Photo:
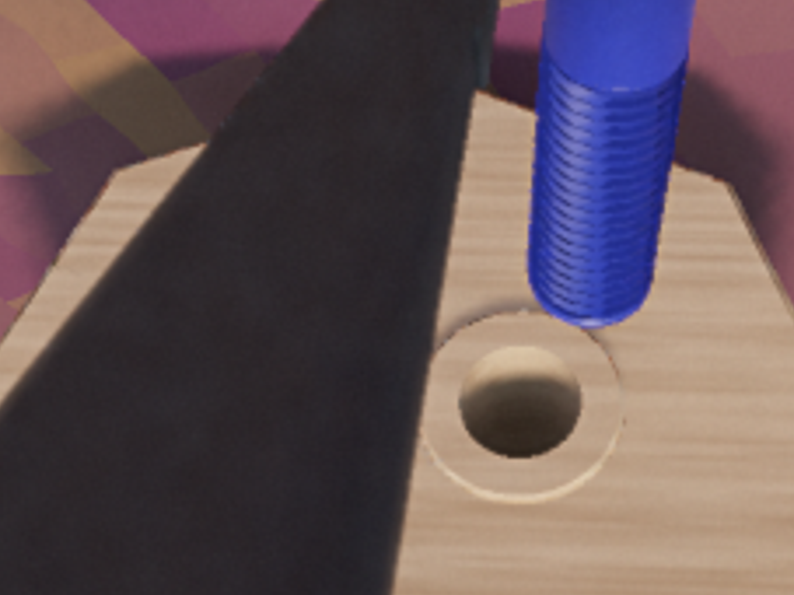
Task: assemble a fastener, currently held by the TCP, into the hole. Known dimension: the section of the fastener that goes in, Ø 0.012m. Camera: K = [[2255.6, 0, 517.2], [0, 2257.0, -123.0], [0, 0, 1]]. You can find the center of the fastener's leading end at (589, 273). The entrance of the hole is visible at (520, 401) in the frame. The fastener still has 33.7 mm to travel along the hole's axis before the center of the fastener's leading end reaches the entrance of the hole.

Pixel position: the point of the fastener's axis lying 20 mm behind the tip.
(603, 152)

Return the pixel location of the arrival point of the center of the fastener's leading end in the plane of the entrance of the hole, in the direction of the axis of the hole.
(590, 440)

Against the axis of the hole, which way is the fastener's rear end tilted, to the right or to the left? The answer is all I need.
right

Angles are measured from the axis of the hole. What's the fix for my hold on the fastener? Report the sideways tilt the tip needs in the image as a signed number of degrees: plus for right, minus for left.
4°

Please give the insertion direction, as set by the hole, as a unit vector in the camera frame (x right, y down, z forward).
[0.03, 0.64, 0.76]

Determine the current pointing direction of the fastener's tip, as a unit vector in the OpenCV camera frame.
[-0.03, 0.65, 0.76]

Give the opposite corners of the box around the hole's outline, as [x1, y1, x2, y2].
[458, 346, 581, 458]

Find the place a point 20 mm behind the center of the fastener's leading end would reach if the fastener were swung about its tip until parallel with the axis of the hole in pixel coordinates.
(588, 152)

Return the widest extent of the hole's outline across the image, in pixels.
124 px

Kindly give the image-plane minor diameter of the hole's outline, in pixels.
112 px

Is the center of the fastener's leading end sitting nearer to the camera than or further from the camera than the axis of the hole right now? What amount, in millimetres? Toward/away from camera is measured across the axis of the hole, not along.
nearer, 4.7 mm

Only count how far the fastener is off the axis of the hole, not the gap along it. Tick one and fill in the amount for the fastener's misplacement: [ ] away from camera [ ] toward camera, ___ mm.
Toward camera, 4.7 mm

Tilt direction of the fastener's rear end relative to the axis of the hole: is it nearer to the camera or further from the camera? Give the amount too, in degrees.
0°

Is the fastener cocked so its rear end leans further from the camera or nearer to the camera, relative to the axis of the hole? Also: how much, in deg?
0°
